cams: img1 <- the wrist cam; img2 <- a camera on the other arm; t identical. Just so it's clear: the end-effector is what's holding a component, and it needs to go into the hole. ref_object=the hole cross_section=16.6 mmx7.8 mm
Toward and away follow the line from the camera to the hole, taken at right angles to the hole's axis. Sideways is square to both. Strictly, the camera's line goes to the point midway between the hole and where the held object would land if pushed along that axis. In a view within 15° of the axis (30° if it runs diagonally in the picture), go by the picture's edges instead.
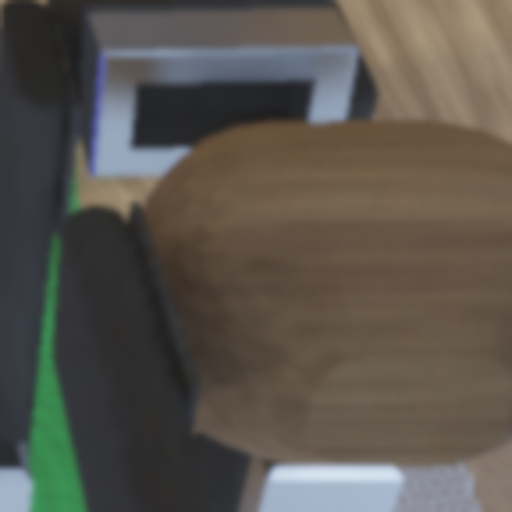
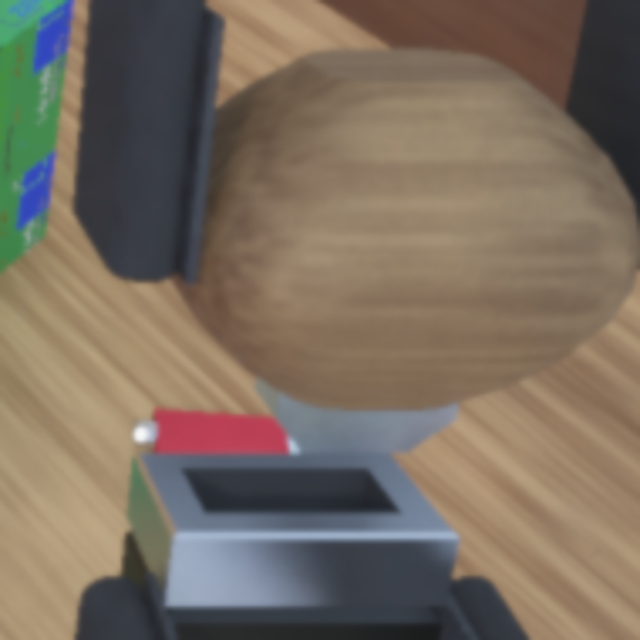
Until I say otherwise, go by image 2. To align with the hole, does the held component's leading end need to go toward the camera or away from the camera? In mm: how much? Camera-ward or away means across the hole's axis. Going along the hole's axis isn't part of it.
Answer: Toward, 1.8 mm
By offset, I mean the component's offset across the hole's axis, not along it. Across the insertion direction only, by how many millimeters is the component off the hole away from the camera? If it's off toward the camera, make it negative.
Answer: +1.8 mm
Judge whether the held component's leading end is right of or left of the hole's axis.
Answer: Right
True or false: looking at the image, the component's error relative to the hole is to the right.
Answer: True
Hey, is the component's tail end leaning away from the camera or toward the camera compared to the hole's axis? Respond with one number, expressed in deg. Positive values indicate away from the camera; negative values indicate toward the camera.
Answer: 0
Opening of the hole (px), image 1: [221, 115]
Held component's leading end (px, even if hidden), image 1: [282, 142]
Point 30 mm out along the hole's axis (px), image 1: [319, 345]
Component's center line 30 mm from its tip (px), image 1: [397, 387]
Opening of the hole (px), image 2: [288, 490]
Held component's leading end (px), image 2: [346, 442]
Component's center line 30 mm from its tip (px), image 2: [403, 97]
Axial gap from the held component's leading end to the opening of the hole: 4.6 mm
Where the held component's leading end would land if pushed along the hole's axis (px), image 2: [338, 489]
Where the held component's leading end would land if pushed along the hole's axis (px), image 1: [268, 113]
